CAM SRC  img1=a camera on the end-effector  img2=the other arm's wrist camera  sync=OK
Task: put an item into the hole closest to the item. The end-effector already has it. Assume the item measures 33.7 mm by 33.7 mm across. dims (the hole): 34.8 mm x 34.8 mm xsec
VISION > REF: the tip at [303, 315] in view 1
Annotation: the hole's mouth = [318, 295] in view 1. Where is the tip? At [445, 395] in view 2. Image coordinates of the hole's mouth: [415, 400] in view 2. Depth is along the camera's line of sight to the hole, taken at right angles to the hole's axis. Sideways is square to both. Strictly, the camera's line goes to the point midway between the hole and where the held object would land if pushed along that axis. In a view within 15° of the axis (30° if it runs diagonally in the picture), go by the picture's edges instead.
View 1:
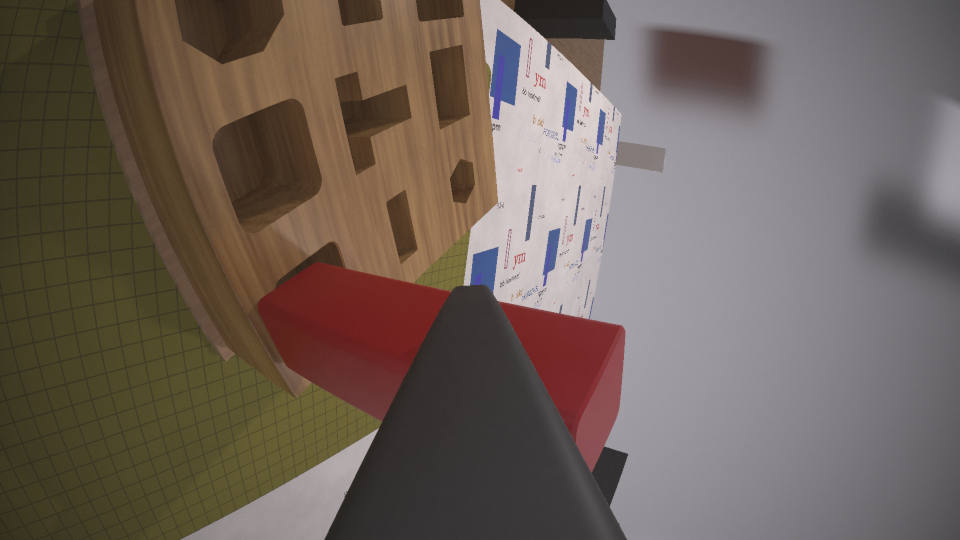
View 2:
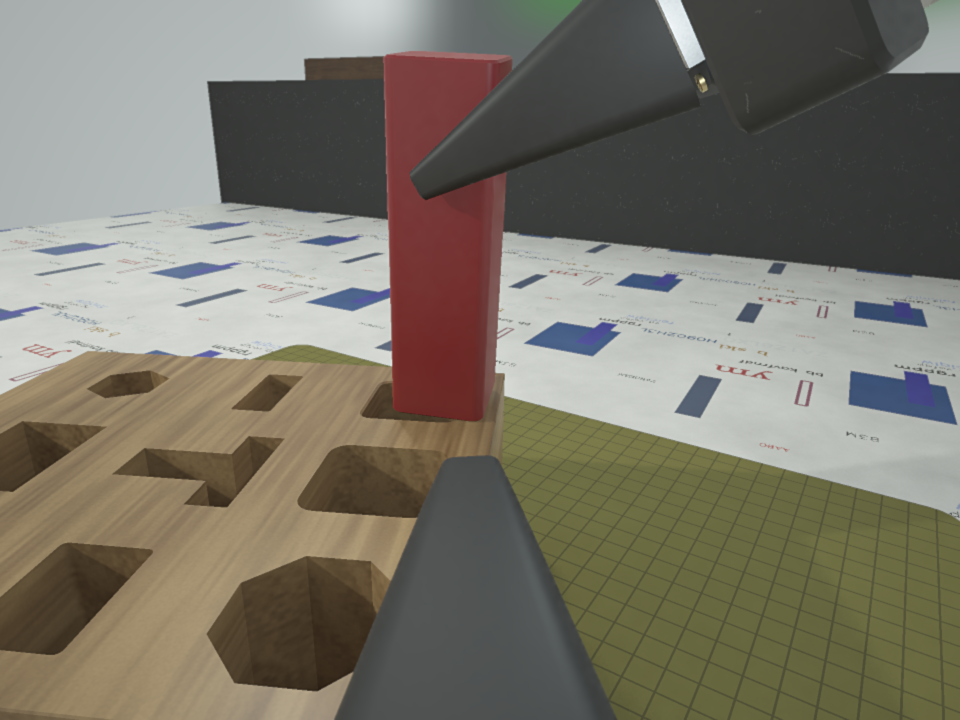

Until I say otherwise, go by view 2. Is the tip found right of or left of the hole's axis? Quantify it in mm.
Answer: 11.7 mm right

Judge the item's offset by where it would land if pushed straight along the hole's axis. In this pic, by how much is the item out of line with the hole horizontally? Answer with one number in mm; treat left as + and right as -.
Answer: -11.7 mm

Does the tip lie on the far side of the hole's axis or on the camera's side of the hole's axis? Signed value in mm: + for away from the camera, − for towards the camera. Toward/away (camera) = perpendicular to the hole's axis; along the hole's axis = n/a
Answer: -1.4

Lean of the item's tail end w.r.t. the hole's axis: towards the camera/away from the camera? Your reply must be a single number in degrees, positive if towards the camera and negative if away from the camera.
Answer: +7

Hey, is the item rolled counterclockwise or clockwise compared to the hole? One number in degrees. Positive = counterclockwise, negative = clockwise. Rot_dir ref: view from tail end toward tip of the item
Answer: -4

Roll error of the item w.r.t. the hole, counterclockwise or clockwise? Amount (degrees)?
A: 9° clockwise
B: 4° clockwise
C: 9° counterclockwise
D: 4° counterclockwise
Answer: B

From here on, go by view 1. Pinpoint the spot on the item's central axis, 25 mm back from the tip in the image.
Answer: [340, 330]

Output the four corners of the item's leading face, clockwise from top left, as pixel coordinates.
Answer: [255, 303], [319, 261], [344, 325], [289, 369]

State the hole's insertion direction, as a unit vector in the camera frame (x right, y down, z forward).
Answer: [-0.87, -0.22, 0.45]

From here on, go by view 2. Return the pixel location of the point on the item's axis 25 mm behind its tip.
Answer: [446, 335]

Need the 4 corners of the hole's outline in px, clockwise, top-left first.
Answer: [382, 380], [465, 385], [453, 422], [358, 416]

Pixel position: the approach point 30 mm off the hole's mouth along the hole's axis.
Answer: [414, 325]

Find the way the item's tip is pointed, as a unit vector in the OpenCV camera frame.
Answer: [-0.04, 0.89, 0.46]

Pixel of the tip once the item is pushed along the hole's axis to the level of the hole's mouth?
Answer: [445, 401]

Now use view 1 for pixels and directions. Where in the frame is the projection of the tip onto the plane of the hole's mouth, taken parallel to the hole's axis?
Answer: [299, 313]

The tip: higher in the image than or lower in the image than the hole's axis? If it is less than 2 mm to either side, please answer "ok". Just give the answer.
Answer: Lower
